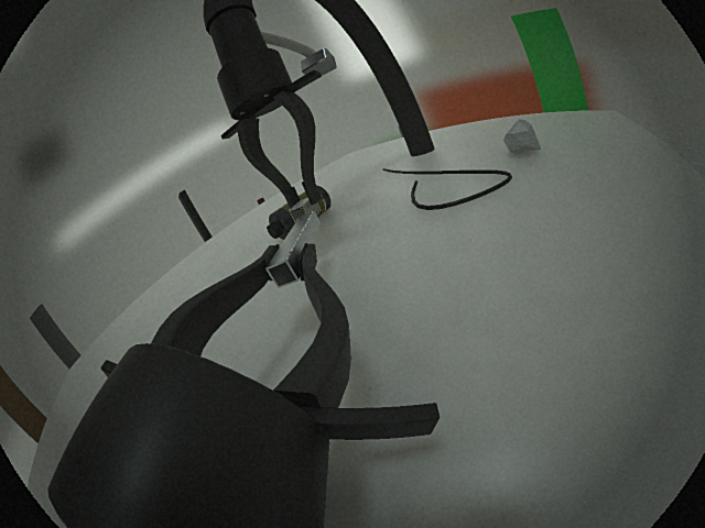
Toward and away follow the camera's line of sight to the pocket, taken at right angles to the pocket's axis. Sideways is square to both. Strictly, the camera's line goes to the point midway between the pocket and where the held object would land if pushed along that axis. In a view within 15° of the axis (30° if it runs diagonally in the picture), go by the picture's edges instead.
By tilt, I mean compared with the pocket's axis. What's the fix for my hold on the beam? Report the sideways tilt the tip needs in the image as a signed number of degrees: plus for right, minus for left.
5°

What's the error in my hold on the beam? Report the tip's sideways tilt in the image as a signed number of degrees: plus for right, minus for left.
-5°

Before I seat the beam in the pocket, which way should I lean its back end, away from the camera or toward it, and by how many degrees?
Away from the camera, by 16 degrees.

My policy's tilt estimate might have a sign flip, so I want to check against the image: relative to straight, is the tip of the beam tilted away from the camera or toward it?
The tip is tilted away from the camera.

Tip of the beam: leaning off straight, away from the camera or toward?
Away

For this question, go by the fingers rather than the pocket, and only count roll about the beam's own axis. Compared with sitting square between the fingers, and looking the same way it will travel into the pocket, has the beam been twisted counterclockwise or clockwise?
counterclockwise

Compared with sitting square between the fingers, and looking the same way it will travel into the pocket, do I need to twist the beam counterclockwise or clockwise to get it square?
clockwise

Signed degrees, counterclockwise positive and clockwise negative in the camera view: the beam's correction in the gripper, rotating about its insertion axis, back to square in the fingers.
-21°

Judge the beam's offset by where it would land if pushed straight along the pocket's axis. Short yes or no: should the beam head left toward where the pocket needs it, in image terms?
Yes

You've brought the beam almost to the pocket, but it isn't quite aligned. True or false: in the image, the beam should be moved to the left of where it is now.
True
